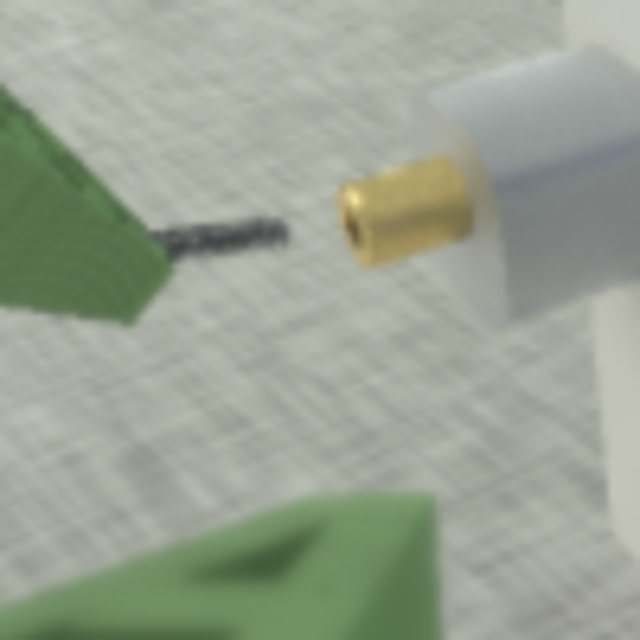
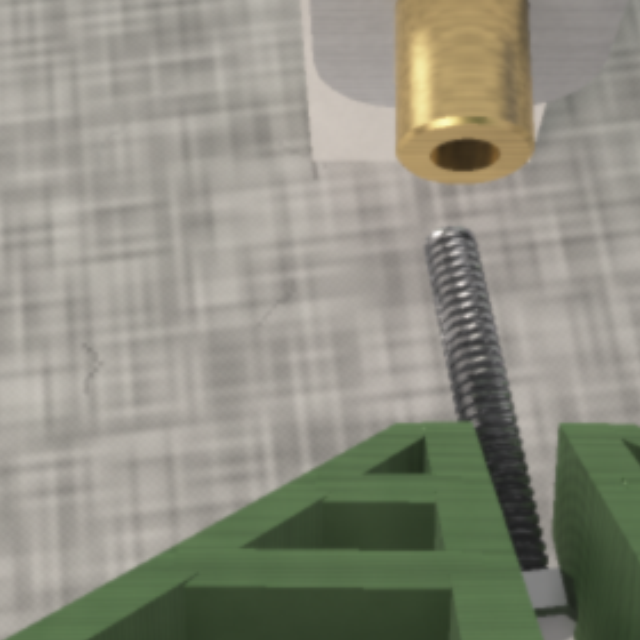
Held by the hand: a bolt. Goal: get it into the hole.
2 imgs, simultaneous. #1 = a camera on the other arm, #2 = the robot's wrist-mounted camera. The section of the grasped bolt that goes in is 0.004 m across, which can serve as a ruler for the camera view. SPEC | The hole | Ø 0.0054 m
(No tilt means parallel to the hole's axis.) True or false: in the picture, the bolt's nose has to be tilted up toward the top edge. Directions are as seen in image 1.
True
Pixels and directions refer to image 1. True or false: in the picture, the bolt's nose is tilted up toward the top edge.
False
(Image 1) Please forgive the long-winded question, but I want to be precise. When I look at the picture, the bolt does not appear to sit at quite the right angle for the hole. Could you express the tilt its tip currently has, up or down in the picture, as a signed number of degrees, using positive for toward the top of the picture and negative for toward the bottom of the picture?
-9°
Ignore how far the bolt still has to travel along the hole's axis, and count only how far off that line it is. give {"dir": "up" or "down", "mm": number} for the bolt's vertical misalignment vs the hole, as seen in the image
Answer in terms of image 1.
{"dir": "up", "mm": 2}
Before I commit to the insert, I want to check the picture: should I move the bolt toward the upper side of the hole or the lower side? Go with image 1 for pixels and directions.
Move it toward the lower side in the picture.
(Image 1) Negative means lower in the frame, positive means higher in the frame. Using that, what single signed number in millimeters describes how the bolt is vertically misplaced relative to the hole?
+2 mm
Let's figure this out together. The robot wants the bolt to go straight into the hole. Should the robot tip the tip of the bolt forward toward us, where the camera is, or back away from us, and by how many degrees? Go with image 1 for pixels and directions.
Forward toward us, 14 degrees.
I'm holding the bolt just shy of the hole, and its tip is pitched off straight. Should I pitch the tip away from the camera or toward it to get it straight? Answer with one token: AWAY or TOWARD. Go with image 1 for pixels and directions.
TOWARD
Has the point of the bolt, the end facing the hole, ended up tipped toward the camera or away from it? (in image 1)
Away from it
